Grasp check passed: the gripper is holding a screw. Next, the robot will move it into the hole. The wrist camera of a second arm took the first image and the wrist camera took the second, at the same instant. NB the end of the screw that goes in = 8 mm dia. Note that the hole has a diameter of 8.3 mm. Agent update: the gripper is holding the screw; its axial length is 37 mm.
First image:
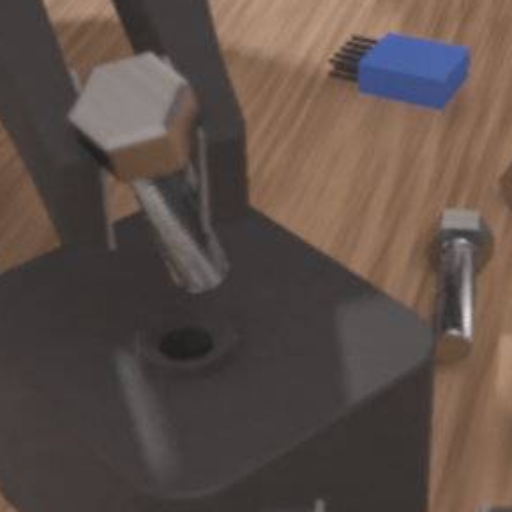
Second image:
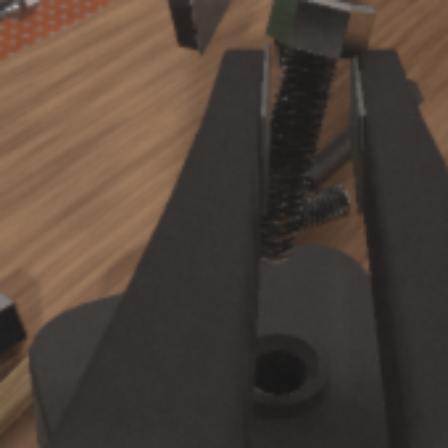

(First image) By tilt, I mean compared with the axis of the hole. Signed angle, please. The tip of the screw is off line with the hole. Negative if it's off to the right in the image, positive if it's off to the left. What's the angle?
-10.2°
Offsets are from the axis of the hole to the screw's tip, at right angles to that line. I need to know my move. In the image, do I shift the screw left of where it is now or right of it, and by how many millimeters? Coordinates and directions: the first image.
Left of it, 3 mm
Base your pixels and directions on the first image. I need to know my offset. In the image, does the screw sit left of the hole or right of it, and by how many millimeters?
Right of it, 3 mm
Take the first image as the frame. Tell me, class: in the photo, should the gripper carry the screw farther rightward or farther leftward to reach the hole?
It should carry it farther leftward.
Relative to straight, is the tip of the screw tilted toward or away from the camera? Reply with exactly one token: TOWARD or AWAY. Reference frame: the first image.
AWAY
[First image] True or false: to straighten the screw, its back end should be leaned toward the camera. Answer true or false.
false
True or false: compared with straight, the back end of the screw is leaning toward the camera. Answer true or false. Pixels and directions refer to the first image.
true
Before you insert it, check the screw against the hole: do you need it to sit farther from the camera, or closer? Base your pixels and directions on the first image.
Farther
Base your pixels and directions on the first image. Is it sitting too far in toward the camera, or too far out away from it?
Too far in toward the camera
